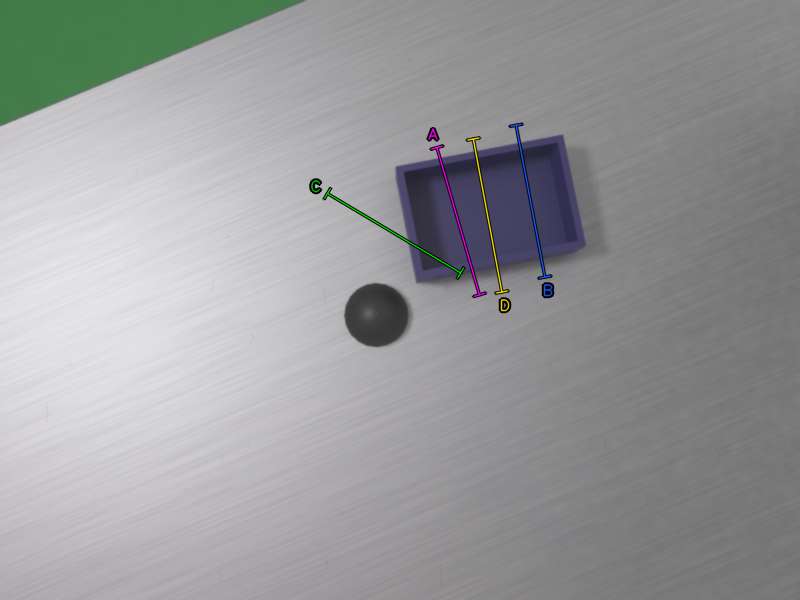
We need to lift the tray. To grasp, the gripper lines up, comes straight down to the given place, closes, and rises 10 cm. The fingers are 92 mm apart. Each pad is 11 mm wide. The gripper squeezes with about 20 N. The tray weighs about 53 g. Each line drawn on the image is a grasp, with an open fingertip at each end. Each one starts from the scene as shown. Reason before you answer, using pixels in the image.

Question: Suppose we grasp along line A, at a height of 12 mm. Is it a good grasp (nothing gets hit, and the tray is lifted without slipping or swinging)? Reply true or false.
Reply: Open fingertips: (436, 147) and (479, 294)
Way in: clear.
The fingers overlap it by 23 mm from their tips.
Width at the pads: 66 mm
Once gripped, the pads press on it head-on.
Weight: about 53 g
Center of mass: (486, 212), 18 mm horizontally from the middle of where it's gripped
The pads can hold that.
Answer: true

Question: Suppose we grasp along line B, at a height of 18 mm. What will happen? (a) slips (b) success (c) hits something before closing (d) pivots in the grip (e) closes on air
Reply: Open fingertips: (516, 125) and (544, 277)
Way in: clear.
The fingers overlap it by 17 mm from their tips.
Width at the pads: 65 mm
Once gripped, the pads press on it head-on.
Weight: about 53 g
Center of mass: (486, 212), 26 mm horizontally from the middle of where it's gripped
The pads can hold that.
Answer: b
